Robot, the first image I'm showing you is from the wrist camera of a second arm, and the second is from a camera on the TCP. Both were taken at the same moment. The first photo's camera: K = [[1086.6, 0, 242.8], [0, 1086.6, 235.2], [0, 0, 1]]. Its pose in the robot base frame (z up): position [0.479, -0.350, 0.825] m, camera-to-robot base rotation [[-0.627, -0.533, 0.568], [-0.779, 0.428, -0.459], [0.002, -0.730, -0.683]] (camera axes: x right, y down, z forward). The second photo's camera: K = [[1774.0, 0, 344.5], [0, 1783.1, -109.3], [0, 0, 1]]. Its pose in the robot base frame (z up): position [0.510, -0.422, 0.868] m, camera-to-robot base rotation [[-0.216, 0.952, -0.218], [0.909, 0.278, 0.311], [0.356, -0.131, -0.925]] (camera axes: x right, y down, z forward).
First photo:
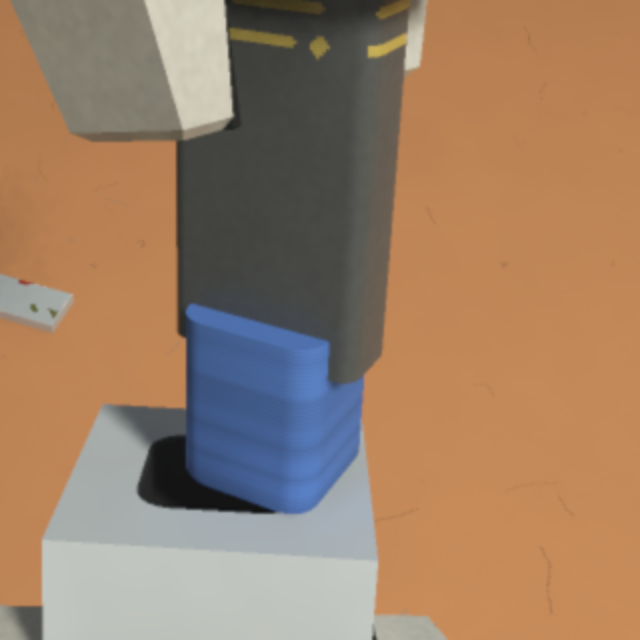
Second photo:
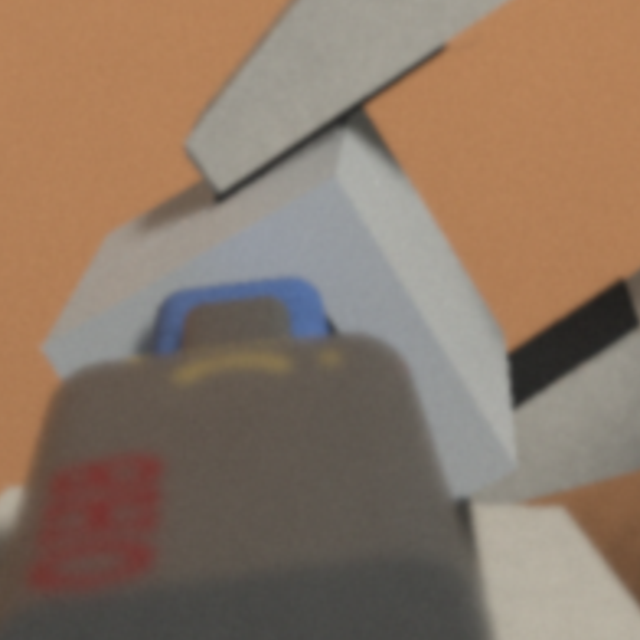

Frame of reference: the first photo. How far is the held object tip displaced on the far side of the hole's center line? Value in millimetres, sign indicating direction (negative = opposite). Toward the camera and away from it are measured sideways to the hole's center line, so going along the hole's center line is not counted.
0
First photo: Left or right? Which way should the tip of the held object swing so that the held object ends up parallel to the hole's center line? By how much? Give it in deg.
0.7° left
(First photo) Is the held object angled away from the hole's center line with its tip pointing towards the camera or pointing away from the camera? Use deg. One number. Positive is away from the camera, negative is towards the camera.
8.1
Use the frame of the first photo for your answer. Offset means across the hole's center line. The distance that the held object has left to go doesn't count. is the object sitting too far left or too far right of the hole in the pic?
too far right
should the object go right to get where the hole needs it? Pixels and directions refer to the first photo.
no
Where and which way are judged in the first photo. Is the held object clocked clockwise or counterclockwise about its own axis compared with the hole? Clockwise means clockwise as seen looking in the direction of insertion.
Clockwise
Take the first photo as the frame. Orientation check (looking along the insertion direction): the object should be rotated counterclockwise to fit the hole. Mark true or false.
True
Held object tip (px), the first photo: (273, 462)
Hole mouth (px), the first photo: (221, 471)
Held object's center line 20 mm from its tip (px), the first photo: (282, 223)
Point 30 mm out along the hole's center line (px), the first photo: (234, 85)
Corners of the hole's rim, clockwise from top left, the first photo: (157, 435), (297, 443), (295, 513), (135, 504)
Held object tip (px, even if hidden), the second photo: (244, 363)
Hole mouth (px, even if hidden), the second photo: (278, 408)
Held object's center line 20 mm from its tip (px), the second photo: (249, 483)
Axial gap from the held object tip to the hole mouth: 1 mm
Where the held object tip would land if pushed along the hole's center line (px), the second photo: (246, 357)
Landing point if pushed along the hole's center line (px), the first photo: (273, 474)
